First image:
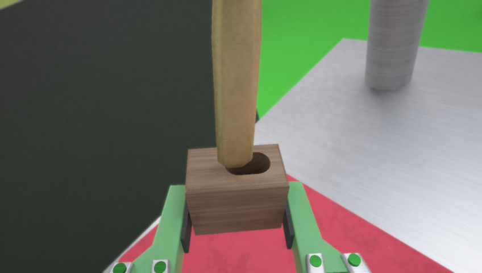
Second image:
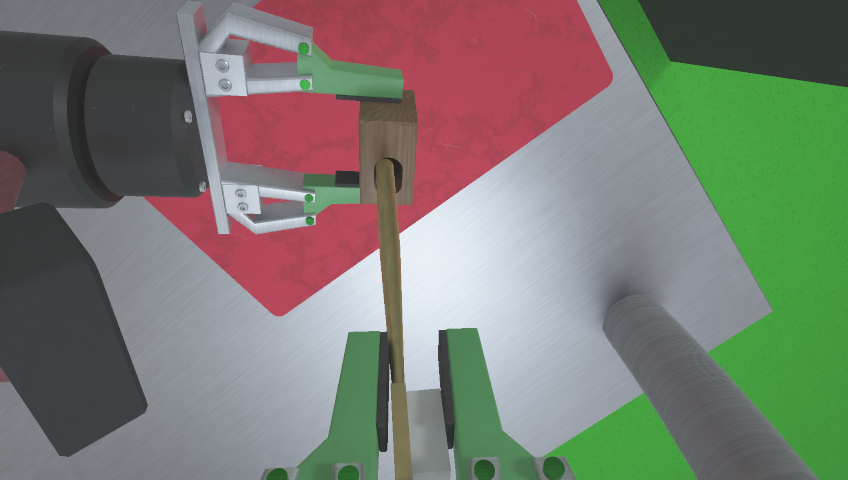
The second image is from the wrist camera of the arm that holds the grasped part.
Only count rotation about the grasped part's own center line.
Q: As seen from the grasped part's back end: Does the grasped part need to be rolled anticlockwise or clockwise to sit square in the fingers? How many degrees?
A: Anticlockwise, 0.1°
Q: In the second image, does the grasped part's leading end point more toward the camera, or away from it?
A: Away
